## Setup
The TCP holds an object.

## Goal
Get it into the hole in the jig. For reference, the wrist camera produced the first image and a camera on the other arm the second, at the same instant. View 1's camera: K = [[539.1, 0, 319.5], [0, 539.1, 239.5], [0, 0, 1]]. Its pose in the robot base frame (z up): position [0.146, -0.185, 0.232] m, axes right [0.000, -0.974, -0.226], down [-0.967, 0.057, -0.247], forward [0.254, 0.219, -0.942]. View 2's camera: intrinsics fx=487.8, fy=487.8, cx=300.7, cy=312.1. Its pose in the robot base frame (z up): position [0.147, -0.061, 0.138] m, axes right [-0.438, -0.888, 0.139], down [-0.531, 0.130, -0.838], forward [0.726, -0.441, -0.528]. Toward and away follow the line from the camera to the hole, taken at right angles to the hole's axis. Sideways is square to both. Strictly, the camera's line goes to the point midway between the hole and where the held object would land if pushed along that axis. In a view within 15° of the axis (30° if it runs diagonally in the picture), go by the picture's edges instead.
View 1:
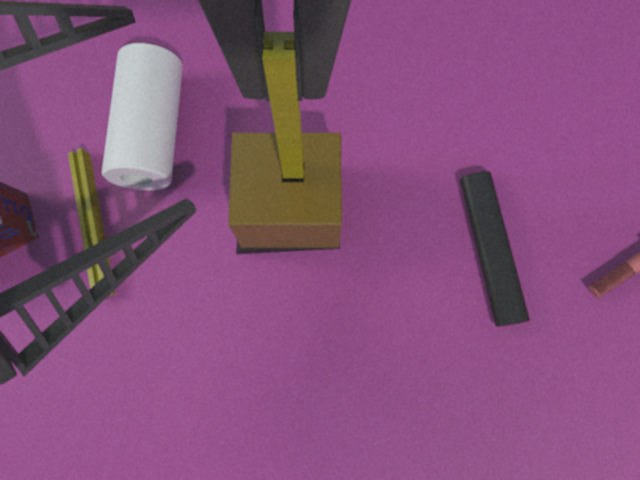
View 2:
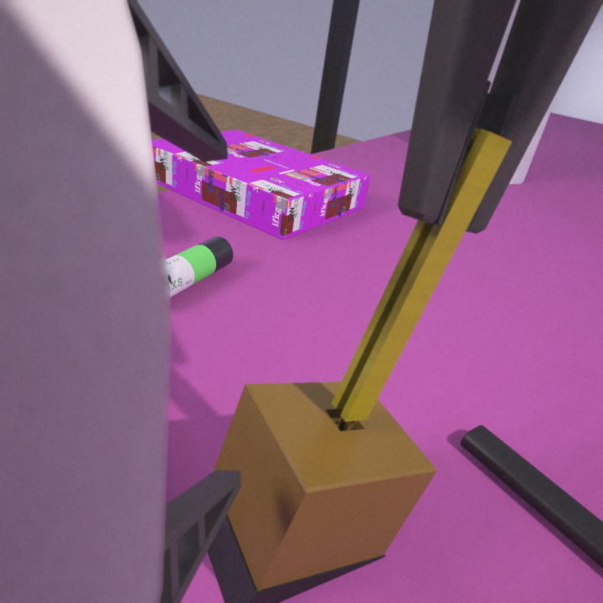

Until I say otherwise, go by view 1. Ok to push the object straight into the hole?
Yes. It's lined up and straight, so push it straight in.
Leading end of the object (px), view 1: [293, 168]
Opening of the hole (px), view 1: [292, 171]
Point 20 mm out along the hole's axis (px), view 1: [290, 150]
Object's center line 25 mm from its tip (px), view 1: [290, 140]
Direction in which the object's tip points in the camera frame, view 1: [0.00, 0.25, 0.97]
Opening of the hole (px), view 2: [344, 419]
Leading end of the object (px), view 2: [349, 411]
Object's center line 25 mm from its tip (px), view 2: [384, 339]
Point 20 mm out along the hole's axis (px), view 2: [372, 363]
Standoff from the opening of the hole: 2.7 mm
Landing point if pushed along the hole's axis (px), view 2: [345, 418]
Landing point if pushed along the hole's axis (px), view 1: [293, 171]
